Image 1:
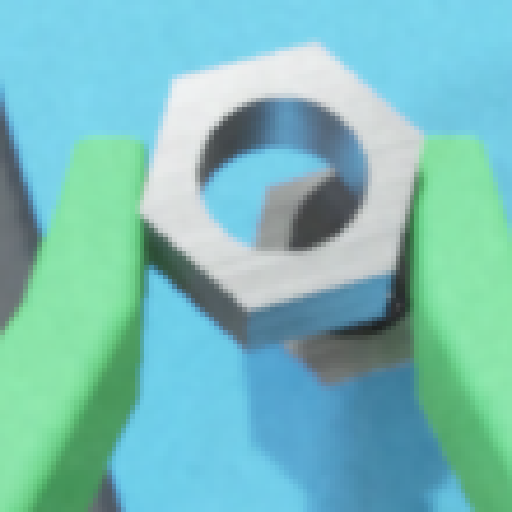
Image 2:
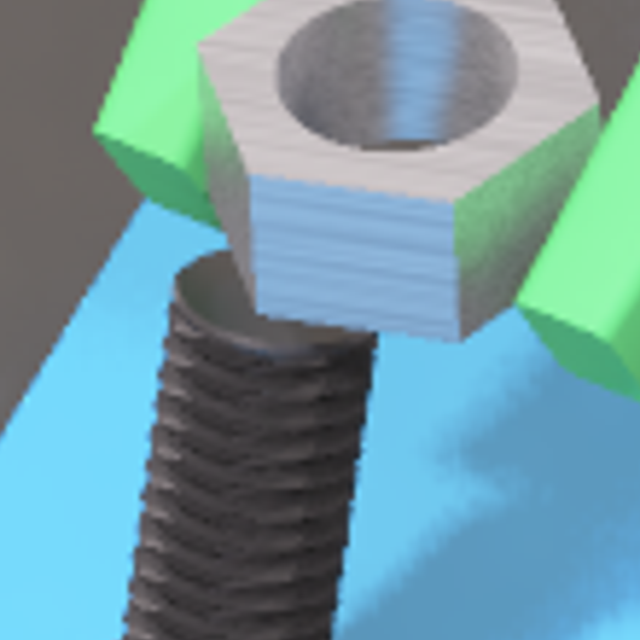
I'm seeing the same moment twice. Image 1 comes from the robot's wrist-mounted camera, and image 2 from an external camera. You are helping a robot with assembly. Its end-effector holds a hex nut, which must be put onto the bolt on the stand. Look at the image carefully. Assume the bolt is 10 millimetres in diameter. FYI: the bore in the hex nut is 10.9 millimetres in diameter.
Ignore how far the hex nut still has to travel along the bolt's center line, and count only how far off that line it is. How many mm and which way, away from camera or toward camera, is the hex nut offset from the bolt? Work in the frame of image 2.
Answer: 2.7 mm toward the camera.
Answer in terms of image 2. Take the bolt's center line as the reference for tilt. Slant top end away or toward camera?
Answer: away
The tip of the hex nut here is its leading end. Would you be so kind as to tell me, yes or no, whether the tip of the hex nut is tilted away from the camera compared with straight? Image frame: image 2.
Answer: Yes
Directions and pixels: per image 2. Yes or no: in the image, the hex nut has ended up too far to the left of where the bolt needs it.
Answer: No
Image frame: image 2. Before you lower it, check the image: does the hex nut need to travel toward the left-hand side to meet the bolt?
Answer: Yes
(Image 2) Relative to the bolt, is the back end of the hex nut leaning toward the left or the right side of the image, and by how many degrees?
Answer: Toward the left side, 8.7 degrees
